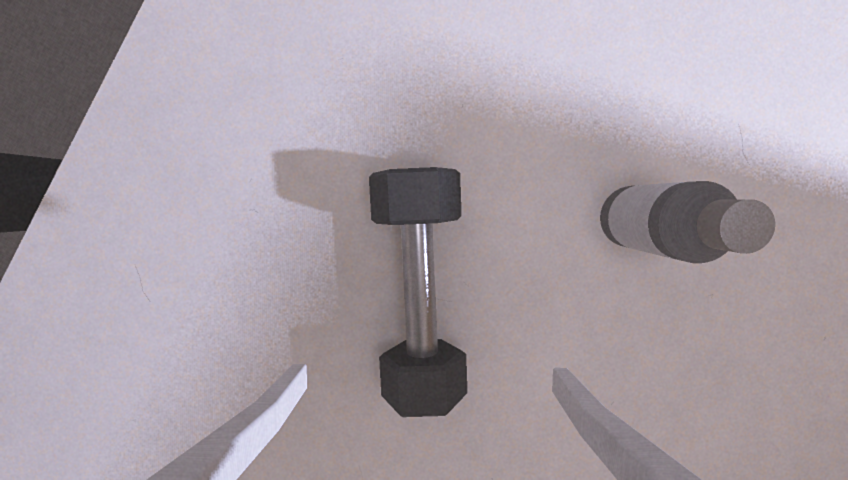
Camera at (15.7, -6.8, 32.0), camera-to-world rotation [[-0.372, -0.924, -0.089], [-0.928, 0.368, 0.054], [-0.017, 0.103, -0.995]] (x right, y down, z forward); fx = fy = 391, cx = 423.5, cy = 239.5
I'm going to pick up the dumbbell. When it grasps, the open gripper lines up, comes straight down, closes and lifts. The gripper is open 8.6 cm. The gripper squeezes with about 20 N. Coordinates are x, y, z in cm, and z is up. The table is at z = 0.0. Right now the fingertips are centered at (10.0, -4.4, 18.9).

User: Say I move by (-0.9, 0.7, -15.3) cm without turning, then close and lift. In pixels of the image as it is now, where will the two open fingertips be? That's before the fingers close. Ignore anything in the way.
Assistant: (368, 297) and (484, 299)

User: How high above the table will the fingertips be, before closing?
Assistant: 3.6 cm

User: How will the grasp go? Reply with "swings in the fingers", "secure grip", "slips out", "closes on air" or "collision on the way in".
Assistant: slips out
